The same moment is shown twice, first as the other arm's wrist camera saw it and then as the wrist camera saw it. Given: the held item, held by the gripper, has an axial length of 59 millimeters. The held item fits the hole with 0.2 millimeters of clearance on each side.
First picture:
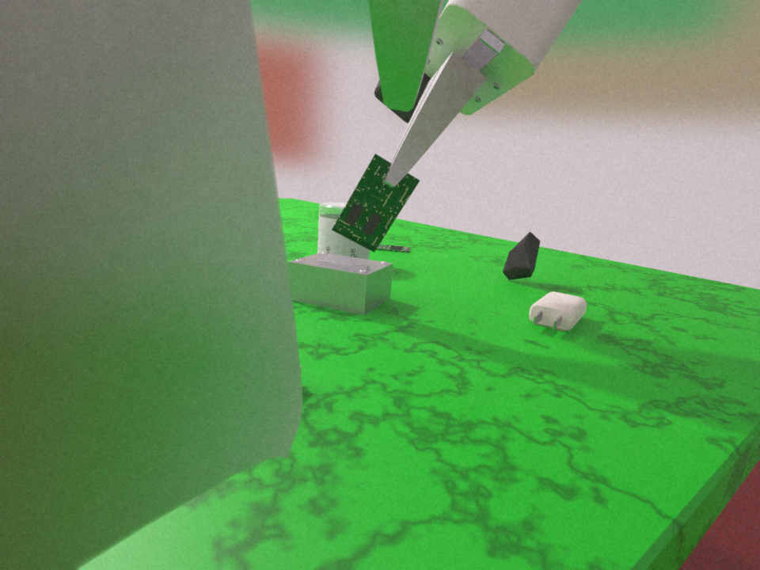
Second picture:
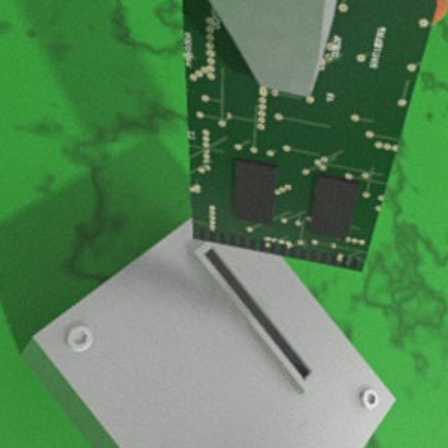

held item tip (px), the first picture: (353, 241)
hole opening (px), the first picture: (343, 262)
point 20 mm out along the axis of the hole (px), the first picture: (345, 235)
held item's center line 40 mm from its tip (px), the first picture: (382, 192)
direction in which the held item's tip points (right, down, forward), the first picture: [-0.51, 0.76, 0.40]
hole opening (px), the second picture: (258, 312)
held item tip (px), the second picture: (278, 252)
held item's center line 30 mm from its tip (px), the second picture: (290, 141)
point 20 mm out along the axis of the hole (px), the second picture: (300, 293)
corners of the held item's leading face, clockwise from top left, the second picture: (195, 233), (362, 266), (362, 272), (193, 239)
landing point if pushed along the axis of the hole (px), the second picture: (245, 272)
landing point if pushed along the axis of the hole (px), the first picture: (351, 265)
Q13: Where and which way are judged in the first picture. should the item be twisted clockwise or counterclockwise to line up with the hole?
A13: clockwise
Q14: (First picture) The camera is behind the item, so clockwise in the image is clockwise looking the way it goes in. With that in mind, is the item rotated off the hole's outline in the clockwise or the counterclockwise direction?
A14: It's rotated off in the counterclockwise direction.
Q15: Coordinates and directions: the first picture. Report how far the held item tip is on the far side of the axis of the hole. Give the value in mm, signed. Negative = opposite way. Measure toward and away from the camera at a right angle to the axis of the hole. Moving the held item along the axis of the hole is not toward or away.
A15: -7
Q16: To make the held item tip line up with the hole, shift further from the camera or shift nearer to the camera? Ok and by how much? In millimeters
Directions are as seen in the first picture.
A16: further, 7 mm
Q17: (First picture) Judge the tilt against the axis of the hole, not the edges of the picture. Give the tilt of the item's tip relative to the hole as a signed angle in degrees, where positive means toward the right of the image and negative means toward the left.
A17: -26°
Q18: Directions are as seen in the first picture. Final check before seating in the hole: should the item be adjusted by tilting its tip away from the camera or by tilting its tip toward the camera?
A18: It should be adjusted by tilting its tip 14° toward the camera.
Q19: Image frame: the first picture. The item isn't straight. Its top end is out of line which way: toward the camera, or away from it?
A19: toward
